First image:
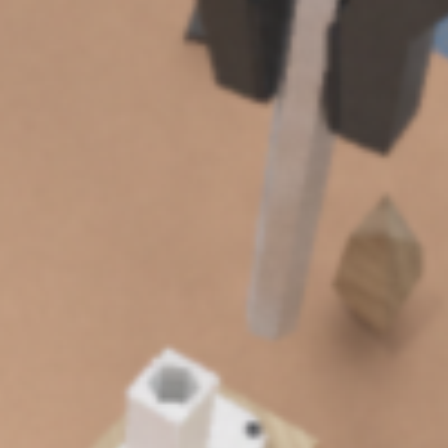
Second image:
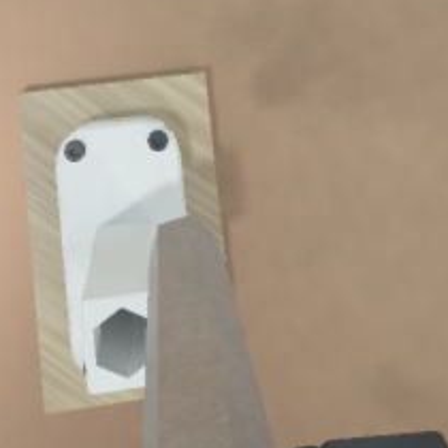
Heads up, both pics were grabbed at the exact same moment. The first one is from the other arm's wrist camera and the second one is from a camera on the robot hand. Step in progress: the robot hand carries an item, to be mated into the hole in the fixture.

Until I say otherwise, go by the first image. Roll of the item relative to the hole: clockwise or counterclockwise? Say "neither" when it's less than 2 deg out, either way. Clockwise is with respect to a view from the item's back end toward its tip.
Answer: Clockwise
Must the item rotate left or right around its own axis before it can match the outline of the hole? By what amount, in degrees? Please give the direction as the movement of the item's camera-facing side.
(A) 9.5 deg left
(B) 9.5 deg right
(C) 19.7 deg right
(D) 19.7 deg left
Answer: C
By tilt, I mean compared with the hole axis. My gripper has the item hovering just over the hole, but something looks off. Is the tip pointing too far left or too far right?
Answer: Too far right.
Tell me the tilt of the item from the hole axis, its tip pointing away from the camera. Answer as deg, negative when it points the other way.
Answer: -0.8
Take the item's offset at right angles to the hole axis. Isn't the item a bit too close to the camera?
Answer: No
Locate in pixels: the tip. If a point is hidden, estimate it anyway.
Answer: [270, 323]
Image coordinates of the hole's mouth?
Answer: [173, 384]
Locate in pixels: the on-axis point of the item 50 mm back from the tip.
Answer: [304, 126]
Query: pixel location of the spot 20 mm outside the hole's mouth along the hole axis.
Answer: [178, 324]
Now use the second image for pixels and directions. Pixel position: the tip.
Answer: [183, 248]
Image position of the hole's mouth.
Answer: [124, 342]
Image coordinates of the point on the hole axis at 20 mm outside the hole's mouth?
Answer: [121, 413]
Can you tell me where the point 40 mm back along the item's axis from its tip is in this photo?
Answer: [200, 398]
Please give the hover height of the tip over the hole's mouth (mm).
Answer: 11.7 mm
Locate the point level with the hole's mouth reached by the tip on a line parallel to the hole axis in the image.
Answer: [179, 225]
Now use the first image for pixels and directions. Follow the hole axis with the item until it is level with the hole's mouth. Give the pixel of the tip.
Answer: [263, 357]
